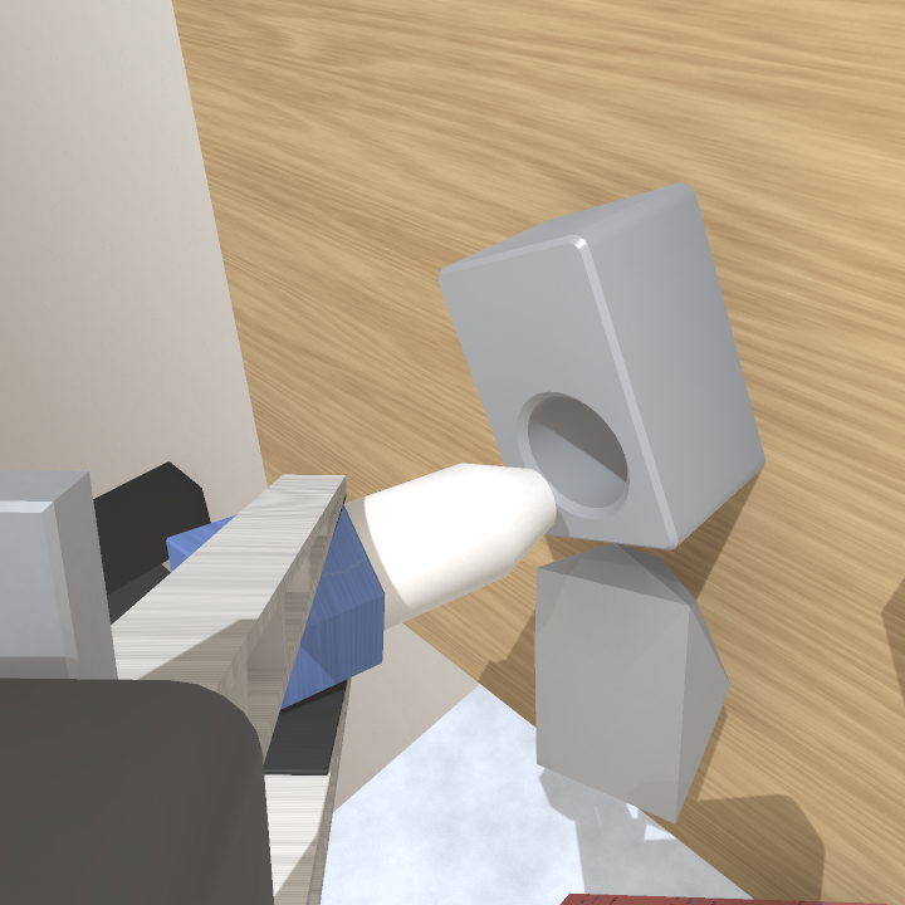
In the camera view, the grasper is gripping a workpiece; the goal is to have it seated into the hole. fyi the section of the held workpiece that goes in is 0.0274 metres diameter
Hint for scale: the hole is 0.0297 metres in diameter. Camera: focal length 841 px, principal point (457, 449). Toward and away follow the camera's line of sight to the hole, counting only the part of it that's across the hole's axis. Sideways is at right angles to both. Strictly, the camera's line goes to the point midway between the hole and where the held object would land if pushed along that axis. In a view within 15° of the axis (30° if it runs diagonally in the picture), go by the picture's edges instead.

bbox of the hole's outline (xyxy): [522, 400, 622, 511]

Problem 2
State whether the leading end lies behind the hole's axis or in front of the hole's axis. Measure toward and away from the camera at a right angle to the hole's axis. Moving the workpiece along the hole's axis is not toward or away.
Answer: behind

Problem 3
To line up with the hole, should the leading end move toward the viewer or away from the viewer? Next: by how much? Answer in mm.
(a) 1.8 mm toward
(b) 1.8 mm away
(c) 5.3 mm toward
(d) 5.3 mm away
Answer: c
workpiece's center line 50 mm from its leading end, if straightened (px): (374, 617)
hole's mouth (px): (570, 457)
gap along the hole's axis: 11.5 mm
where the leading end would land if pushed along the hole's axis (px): (566, 476)

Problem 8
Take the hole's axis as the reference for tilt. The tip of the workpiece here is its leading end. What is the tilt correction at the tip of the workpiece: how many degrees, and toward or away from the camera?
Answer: 3° away from the camera

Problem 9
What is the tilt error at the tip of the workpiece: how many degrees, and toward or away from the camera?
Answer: 3° toward the camera
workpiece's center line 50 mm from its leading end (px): (344, 574)
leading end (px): (535, 498)
